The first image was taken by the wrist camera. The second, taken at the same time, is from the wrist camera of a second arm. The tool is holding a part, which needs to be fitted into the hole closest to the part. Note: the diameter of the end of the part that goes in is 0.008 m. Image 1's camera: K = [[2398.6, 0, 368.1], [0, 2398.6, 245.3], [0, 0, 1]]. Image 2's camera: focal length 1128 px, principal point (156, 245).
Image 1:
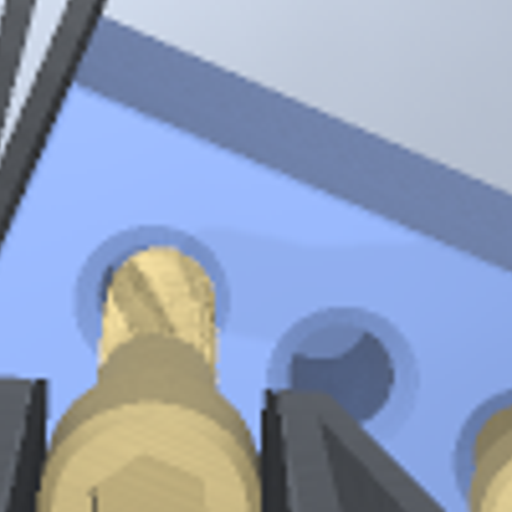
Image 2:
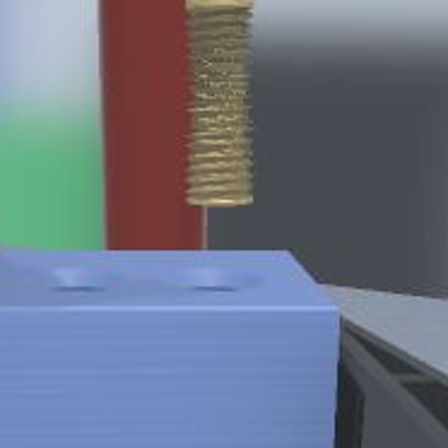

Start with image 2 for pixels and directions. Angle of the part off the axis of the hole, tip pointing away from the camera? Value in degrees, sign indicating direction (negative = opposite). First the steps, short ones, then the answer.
If it were straight, the part would be seen about 81° from end-on
It's seen about 85° from end-on
Its tail end leans 85 - 81 = 4° away from the camera, so its tip points toward the camera
=> -4
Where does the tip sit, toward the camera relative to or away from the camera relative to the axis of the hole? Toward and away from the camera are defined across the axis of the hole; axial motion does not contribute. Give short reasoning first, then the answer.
Tip at (219, 202), hole at (213, 279)
Gap along the axis ≈ 9.5 mm
Pushed straight in, it lands at (217, 283)
Its miss has a component of 4.3 px toward the camera
Scale that way ≈ 1.93 px/mm
Offset = 4.3 / 1.93 = 2.2 mm
=> toward
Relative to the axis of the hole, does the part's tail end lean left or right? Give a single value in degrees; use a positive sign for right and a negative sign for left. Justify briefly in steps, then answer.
Tip at (219, 202)
20 mm back along its center line: (219, 25)
If it were straight, that would be at (224, 24)
The difference has a component of 4.7 px left
At about 8.97 px/mm, that's 4.7 / 8.97 = 0.5 mm
Its tail end leans asin(0.5 / 20) = 1° that way, so its tip points right
=> -1
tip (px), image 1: (161, 298)
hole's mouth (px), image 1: (152, 301)
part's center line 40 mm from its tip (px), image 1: (151, 487)
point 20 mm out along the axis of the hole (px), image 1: (150, 359)
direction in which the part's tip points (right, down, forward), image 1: [-0.07, -0.25, 0.97]
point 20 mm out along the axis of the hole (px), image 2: (218, 109)
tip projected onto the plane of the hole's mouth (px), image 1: (161, 274)
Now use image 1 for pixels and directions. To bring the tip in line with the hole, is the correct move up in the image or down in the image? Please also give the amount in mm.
down, 2.1 mm
